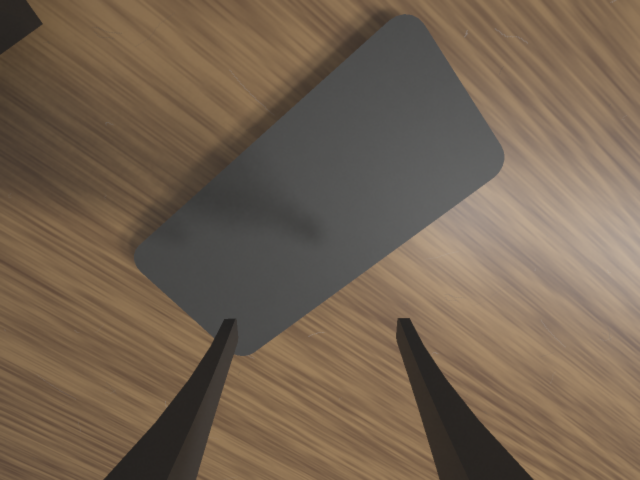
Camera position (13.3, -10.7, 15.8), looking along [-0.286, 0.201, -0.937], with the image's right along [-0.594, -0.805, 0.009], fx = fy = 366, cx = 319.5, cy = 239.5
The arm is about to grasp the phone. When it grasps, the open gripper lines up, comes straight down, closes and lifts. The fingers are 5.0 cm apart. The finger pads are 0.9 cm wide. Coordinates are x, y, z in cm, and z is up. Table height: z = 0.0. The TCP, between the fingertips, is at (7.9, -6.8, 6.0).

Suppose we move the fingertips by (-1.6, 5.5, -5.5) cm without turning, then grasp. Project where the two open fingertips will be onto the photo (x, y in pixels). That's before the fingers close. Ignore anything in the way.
(197, 343) and (297, 342)

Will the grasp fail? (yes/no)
yes

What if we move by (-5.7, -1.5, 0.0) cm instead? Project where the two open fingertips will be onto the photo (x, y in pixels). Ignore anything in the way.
(378, 417) and (520, 416)
